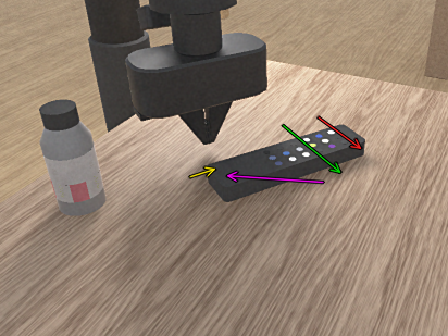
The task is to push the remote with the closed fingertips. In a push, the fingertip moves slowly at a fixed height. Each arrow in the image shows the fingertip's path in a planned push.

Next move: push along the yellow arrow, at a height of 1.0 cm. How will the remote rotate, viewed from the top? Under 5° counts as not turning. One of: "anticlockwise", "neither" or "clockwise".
neither
